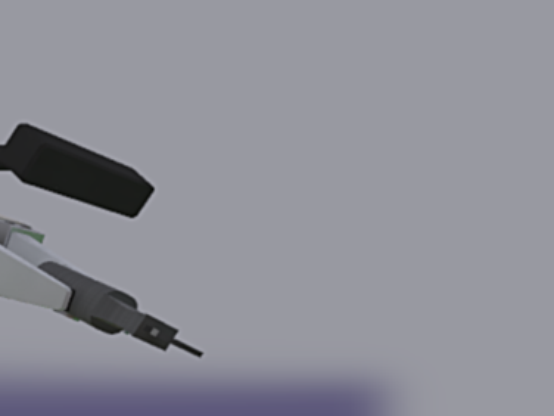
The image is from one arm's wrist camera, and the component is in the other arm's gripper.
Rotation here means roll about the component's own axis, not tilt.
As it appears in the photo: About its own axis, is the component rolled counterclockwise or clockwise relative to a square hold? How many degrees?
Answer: 16 degrees clockwise
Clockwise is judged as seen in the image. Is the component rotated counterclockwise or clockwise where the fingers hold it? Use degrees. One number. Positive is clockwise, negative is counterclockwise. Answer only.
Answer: 16
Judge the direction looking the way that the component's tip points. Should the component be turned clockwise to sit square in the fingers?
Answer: yes
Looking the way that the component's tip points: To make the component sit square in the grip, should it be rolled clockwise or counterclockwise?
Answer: clockwise
